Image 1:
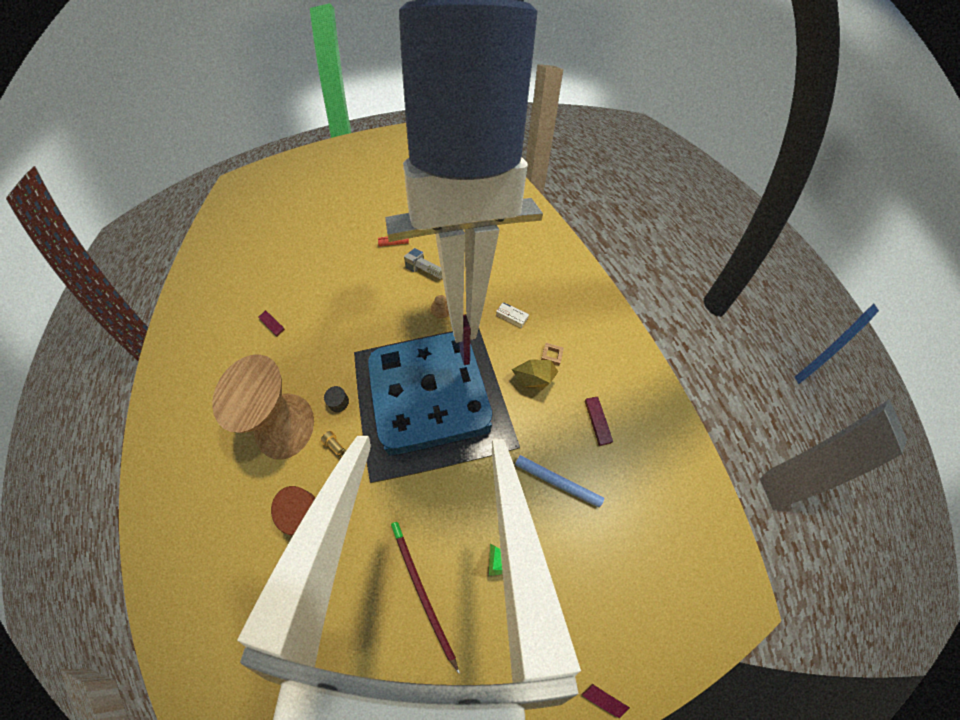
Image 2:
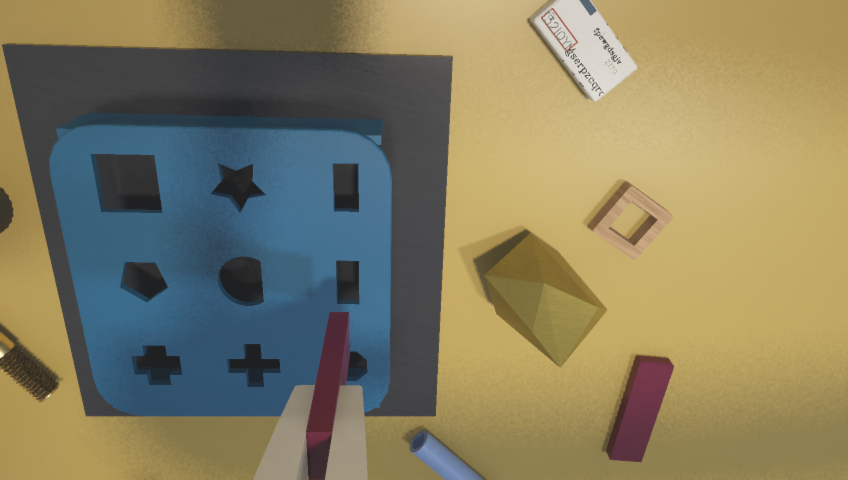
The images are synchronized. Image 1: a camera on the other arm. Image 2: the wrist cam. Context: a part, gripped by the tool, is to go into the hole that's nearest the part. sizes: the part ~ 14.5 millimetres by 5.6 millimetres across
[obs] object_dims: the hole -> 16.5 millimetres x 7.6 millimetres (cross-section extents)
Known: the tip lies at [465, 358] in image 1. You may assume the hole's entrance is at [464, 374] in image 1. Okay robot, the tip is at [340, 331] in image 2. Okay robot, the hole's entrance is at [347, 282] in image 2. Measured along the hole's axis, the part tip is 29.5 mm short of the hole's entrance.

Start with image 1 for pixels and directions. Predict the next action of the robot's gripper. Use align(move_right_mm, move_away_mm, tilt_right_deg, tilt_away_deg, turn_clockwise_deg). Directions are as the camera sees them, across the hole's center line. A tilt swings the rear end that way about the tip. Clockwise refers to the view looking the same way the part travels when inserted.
align(-0.1, 0.6, 0, 0, 0)
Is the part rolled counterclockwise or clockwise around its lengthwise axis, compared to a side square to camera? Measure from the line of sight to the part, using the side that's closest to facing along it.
Counterclockwise
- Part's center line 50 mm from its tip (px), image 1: [464, 322]
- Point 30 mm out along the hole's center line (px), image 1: [464, 357]
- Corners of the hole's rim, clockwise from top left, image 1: [459, 368], [466, 366], [471, 381], [463, 383]
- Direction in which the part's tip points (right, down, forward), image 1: [-0.03, 0.53, 0.84]
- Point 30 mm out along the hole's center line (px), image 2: [340, 330]
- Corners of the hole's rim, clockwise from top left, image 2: [335, 260], [358, 260], [359, 304], [336, 304]
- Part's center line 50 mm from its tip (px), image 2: [320, 453]
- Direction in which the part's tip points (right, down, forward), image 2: [-0.04, -0.40, 0.92]
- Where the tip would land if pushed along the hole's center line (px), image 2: [347, 284]
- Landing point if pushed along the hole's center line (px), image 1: [465, 375]
